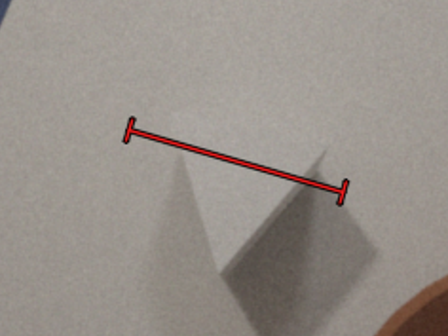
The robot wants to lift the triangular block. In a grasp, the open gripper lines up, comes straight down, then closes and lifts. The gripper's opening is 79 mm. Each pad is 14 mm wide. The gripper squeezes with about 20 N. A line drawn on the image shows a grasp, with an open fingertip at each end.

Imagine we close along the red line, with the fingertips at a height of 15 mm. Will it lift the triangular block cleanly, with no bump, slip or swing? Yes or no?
Yes
